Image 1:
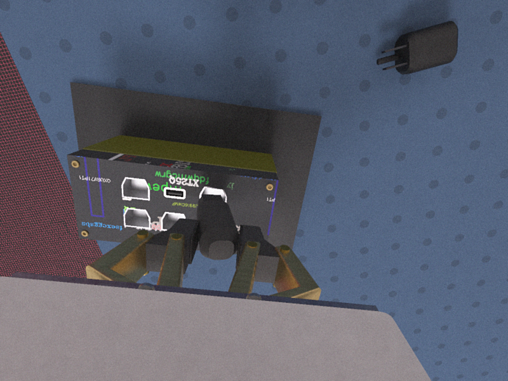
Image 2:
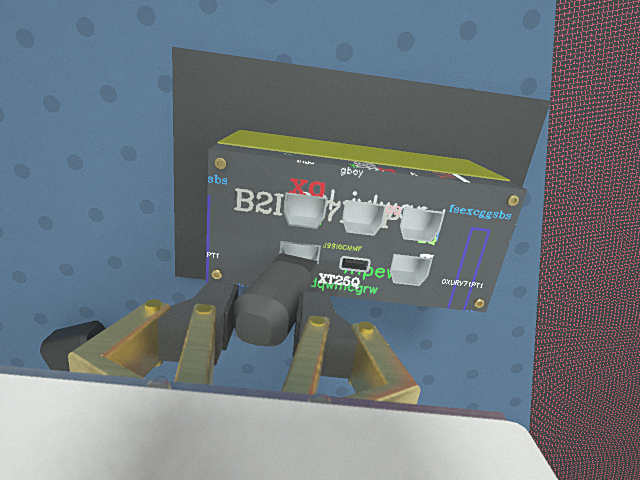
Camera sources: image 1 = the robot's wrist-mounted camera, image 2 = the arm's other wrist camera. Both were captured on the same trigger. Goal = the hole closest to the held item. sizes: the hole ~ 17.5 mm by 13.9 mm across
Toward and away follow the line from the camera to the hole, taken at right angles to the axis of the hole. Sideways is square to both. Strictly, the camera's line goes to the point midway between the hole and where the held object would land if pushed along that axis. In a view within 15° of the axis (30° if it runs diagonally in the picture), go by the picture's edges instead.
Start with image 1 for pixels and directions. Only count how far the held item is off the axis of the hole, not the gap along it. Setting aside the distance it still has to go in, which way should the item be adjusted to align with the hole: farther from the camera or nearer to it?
Farther
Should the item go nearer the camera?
No
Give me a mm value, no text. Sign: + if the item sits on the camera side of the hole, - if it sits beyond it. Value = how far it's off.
0.9
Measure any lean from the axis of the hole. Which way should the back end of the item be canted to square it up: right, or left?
It should be canted left.
